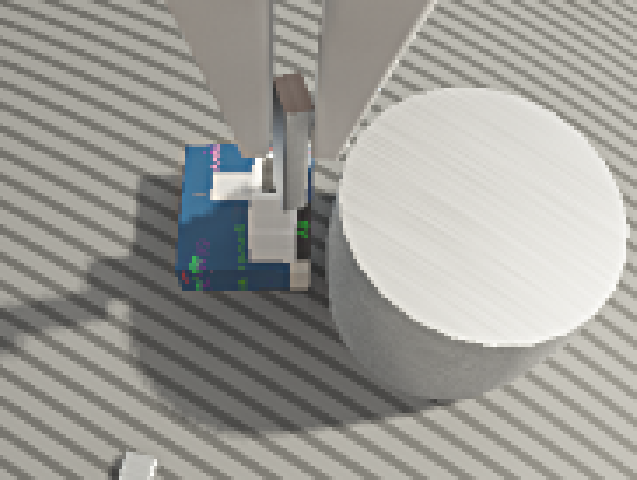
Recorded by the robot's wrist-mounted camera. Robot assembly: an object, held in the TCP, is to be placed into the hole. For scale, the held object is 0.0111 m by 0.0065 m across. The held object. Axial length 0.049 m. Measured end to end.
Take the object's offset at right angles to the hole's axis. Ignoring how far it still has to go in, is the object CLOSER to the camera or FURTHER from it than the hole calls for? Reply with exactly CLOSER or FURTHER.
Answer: CLOSER

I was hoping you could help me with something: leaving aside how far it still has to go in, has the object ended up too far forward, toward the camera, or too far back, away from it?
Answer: forward

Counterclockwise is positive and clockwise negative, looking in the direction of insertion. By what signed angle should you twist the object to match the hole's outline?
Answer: -18°

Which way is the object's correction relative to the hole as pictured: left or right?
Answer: Left

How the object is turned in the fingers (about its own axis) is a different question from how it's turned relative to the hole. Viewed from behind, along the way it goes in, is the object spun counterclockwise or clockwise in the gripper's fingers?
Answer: counterclockwise
